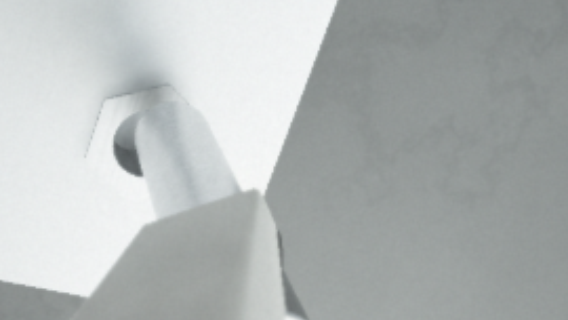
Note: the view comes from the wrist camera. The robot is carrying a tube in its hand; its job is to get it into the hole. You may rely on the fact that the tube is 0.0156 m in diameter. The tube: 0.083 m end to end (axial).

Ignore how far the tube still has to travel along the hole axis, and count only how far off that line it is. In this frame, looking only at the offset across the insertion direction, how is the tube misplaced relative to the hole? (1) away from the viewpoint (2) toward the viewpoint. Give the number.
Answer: 2

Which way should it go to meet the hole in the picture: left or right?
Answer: Left

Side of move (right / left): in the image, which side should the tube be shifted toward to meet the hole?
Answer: Left
